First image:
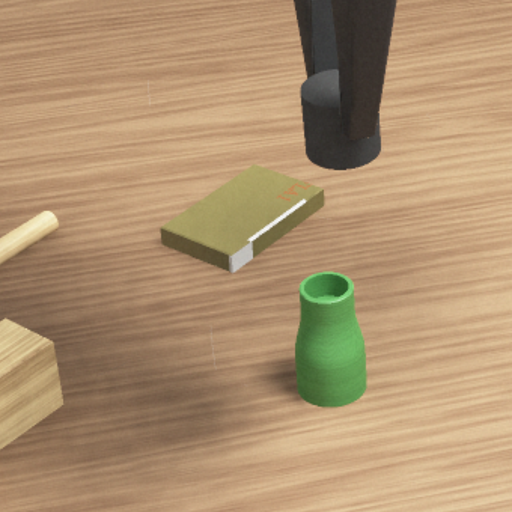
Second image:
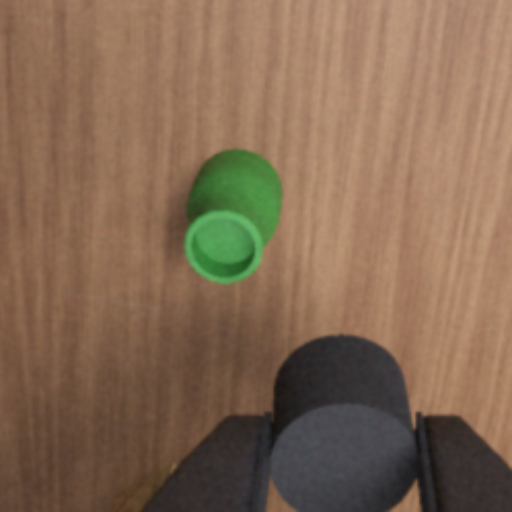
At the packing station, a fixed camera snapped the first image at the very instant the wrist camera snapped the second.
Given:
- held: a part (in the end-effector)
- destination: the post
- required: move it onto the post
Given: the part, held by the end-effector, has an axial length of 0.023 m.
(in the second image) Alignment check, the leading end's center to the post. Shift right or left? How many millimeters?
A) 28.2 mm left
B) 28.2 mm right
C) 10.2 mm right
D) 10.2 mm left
A
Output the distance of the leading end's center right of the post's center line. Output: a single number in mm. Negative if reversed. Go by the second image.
28.2
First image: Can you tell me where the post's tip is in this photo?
[326, 286]
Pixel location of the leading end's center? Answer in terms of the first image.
[343, 150]
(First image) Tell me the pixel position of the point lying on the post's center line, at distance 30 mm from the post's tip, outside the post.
[322, 216]
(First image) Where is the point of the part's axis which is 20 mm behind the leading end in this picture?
[339, 96]
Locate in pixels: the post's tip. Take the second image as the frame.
[223, 248]
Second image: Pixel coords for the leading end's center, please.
[339, 391]
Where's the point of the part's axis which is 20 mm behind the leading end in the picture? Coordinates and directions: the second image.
[344, 454]
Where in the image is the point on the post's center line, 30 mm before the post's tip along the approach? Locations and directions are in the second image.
[210, 297]
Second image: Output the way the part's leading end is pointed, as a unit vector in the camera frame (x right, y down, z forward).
[-0.04, -0.51, 0.86]
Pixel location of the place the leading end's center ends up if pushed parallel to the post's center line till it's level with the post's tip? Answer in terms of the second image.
[336, 248]
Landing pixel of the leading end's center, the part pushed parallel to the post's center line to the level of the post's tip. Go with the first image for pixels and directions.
[352, 330]
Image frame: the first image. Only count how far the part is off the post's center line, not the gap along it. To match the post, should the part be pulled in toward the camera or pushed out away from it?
Pushed out
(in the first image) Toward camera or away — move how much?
27.2 mm away from the camera.
